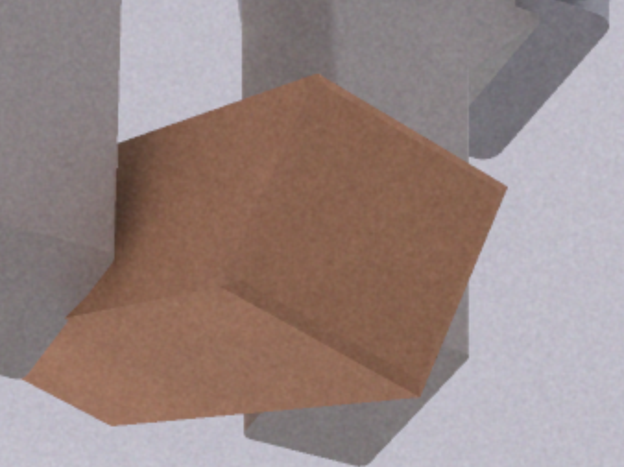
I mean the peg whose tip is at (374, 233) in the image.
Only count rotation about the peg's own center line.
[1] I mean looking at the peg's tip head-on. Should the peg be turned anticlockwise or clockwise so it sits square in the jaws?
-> anticlockwise

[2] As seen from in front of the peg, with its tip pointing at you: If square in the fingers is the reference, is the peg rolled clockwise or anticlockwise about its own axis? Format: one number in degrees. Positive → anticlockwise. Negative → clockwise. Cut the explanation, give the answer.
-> -13

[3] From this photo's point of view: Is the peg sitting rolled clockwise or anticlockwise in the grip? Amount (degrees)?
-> clockwise, 13°

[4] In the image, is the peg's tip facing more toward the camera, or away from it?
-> toward
